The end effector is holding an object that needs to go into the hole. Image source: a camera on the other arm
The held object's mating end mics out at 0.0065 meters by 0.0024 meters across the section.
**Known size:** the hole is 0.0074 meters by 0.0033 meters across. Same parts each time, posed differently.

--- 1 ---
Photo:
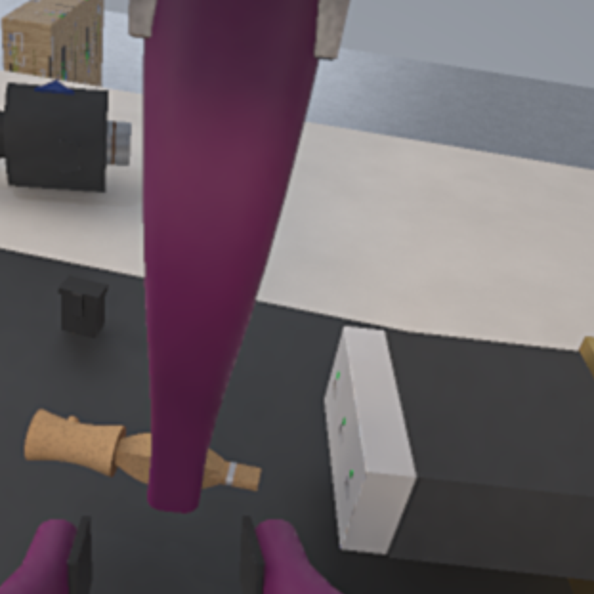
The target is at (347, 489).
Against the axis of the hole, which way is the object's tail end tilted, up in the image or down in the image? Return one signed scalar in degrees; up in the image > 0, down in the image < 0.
5

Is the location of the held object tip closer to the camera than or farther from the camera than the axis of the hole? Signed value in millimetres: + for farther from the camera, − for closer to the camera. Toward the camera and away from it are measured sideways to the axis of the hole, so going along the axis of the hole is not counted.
-0.1

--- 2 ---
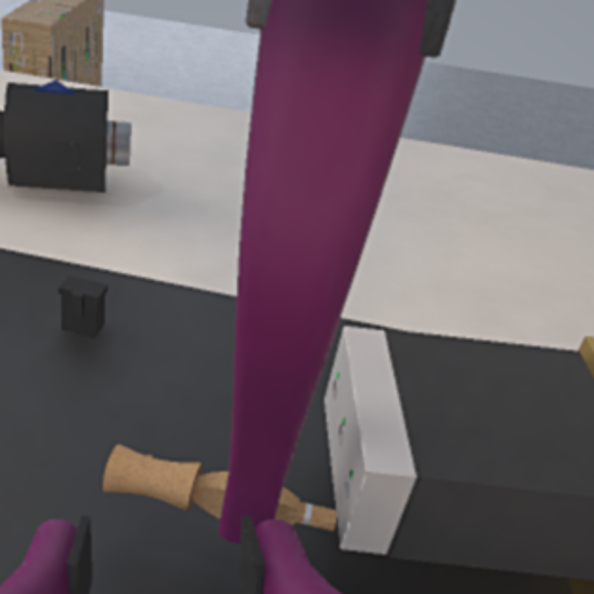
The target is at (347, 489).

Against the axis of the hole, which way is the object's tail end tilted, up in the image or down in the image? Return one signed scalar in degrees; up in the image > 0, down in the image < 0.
7

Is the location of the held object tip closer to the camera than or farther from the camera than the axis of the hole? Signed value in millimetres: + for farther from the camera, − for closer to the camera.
-0.9

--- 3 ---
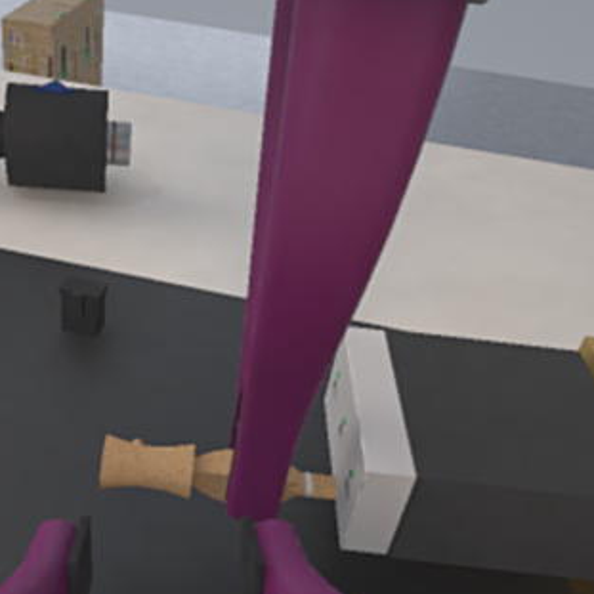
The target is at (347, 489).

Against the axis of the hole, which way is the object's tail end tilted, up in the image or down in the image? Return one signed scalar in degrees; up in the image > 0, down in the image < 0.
0

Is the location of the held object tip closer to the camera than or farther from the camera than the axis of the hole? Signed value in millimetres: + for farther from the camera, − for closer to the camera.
0.0

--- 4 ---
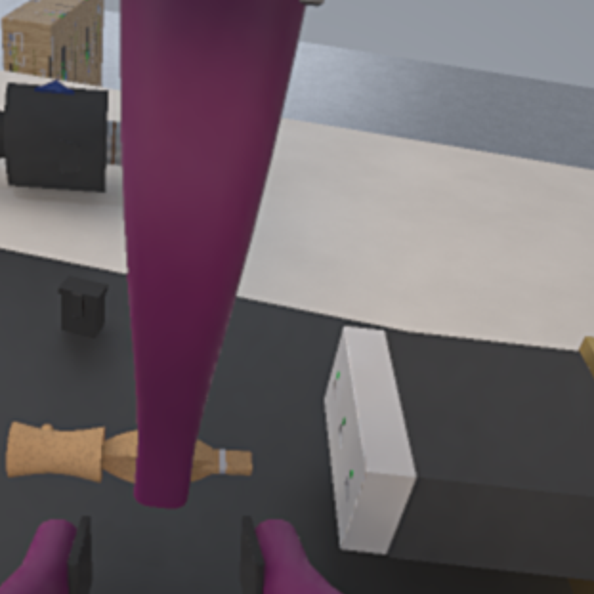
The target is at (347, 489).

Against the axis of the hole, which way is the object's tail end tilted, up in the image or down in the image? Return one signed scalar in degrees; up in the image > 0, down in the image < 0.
-3

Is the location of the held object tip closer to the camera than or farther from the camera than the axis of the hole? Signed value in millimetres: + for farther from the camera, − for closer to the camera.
-3.3

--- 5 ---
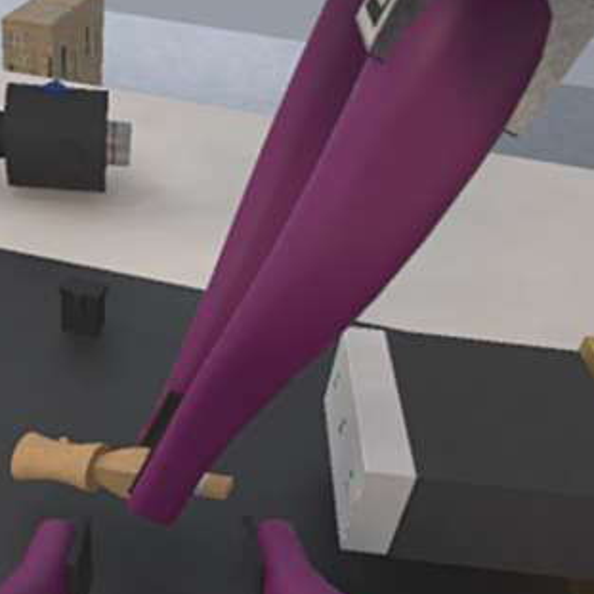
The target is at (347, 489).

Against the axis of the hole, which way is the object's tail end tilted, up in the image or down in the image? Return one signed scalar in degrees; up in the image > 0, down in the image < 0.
2

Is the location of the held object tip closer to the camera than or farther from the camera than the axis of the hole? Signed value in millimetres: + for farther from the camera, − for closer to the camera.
-0.9

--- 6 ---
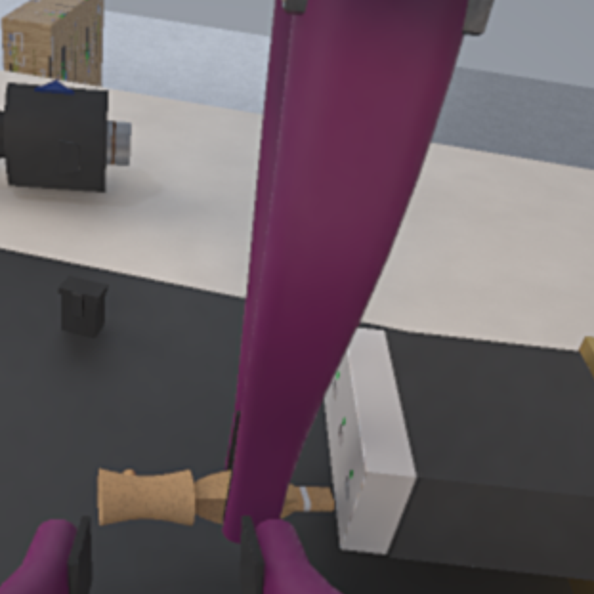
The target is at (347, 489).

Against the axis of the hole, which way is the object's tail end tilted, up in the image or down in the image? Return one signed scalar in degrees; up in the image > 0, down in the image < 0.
-6

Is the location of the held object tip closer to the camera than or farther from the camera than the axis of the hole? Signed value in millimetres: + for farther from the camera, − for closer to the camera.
2.1

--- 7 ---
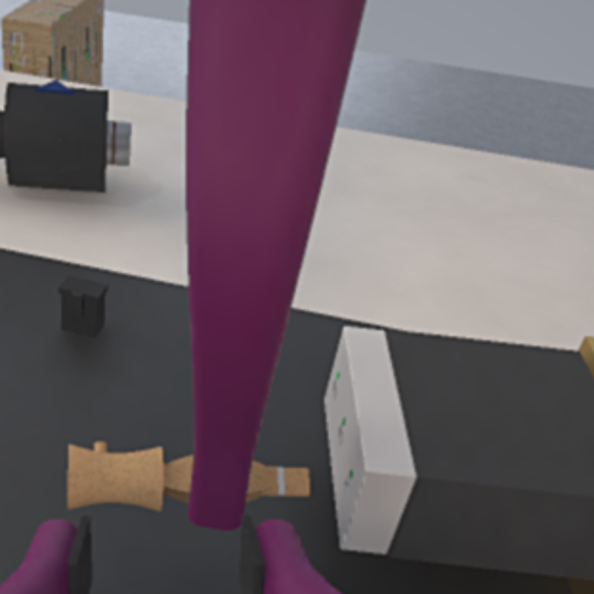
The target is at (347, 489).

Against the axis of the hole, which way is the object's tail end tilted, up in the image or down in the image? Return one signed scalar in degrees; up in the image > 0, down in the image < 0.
-5

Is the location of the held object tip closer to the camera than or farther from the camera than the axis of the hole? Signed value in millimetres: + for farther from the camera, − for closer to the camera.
-3.7

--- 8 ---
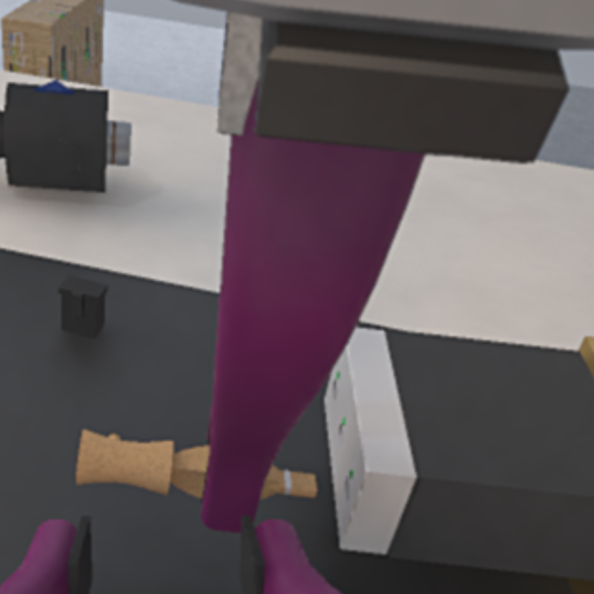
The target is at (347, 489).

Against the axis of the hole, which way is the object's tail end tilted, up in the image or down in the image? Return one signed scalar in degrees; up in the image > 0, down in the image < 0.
1

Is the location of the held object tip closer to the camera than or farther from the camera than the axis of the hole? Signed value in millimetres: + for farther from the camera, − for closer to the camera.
-1.5
